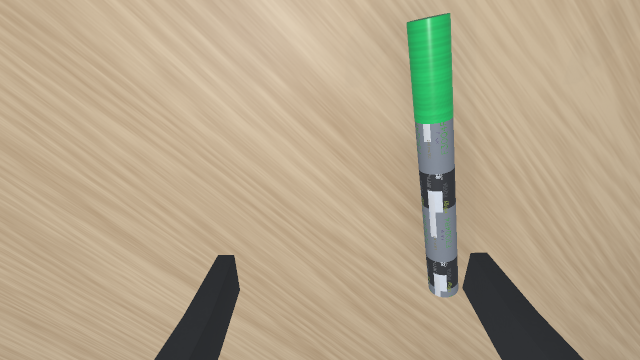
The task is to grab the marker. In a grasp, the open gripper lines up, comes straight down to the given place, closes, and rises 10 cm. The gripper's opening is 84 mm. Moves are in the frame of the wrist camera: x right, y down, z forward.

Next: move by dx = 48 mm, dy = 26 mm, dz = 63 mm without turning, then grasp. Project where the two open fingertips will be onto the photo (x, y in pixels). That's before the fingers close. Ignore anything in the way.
[350, 287] and [499, 285]

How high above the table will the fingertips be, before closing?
10 mm

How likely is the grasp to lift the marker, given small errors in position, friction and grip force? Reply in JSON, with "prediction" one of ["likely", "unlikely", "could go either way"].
{"prediction": "could go either way"}

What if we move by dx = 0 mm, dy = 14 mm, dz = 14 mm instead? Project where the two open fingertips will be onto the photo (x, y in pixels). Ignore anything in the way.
[246, 297] and [450, 295]

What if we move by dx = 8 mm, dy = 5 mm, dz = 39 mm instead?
[273, 259] and [445, 257]
